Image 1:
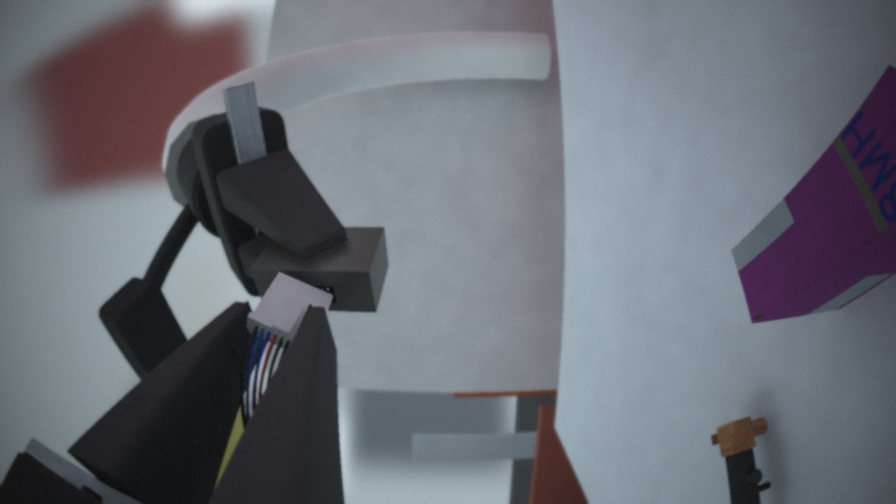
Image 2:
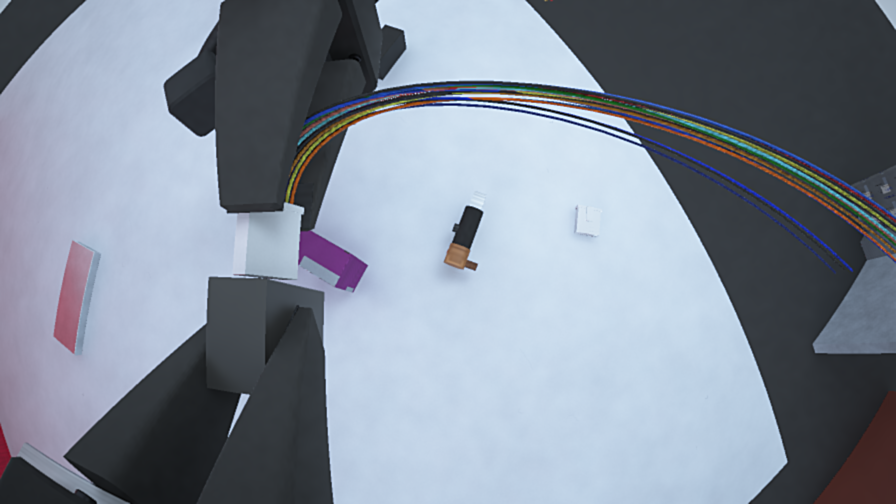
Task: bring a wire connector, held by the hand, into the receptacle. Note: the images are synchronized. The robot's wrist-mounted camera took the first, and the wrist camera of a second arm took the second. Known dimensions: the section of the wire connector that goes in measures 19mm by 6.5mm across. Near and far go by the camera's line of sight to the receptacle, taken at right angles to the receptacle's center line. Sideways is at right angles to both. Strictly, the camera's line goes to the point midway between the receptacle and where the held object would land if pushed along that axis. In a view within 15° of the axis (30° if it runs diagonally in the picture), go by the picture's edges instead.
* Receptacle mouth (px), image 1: (307, 293)
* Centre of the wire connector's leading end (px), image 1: (304, 289)
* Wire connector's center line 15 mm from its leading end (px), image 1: (287, 321)
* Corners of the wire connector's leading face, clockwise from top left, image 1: (279, 271), (333, 294), (328, 307), (276, 285)
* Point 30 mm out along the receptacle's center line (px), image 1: (276, 362)
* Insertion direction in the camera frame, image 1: [0.02, -0.54, 0.84]
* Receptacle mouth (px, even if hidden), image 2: (274, 284)
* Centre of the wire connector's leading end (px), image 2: (265, 277)
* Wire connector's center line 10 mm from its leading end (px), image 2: (267, 242)
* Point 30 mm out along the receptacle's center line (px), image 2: (283, 182)
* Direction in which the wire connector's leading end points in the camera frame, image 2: [0.00, 0.99, -0.15]
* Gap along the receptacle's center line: 2 mm
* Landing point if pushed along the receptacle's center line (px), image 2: (265, 284)
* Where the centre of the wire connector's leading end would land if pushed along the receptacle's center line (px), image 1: (306, 286)

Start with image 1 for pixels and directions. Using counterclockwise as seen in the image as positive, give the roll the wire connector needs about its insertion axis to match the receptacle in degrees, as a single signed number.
26

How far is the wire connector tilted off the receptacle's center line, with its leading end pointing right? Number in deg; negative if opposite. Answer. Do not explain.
+2

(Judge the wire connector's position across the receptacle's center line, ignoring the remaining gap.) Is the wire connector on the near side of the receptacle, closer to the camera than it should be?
Yes

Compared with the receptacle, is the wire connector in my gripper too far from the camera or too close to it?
It's too close to the camera.

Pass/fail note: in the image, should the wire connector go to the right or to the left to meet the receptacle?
To the right

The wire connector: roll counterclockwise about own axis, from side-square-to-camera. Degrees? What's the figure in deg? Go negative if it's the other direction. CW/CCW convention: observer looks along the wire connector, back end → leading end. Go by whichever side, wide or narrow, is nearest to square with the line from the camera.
+10

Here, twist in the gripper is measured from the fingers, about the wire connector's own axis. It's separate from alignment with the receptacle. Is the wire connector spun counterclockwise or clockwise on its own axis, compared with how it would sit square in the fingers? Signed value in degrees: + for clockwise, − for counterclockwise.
+26

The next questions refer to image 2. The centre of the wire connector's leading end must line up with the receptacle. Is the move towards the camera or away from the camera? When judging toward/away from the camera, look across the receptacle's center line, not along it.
Towards

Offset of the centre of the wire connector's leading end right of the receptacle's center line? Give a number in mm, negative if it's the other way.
-3
